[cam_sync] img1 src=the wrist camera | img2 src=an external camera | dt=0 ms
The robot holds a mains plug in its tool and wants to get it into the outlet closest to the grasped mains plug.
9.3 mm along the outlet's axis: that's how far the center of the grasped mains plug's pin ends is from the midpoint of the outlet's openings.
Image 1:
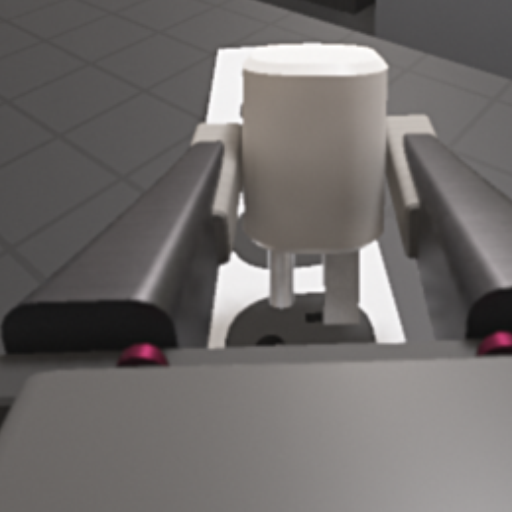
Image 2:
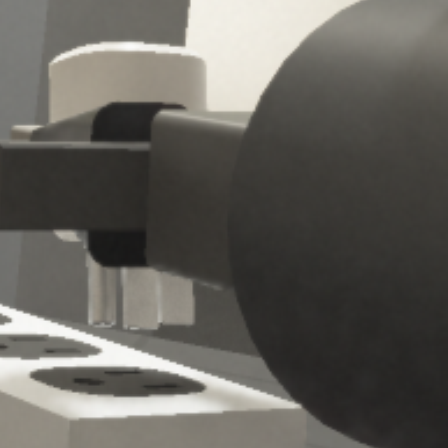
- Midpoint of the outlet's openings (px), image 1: (300, 344)
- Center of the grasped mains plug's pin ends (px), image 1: (312, 303)
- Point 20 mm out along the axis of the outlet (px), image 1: (296, 259)
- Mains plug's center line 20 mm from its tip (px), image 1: (313, 202)
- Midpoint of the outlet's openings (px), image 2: (117, 380)
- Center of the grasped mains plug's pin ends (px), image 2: (132, 326)
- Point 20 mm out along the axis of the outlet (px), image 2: (122, 265)
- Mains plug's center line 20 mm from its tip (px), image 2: (129, 211)
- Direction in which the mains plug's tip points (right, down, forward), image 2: [-0.01, 0.97, -0.25]
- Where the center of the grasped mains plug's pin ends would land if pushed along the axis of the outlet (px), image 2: (129, 379)
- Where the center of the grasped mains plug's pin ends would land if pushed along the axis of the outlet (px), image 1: (314, 341)
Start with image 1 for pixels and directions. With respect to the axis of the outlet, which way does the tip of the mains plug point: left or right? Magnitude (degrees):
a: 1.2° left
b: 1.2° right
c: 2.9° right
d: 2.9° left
d
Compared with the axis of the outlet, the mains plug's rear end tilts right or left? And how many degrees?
Right, 2.9°
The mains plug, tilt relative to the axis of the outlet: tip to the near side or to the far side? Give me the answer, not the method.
Near side
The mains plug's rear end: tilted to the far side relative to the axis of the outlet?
Yes
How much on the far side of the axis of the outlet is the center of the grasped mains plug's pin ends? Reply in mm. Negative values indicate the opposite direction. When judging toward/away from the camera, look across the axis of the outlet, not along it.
0.4
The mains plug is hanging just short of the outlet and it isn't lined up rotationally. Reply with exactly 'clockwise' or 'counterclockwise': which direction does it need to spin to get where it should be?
counterclockwise
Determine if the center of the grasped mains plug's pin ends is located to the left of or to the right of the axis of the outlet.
Right
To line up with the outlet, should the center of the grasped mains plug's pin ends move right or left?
Left
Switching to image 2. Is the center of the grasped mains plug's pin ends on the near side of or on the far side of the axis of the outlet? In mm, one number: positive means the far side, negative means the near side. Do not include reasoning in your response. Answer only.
1.7
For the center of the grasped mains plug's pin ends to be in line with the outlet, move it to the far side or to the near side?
Near side
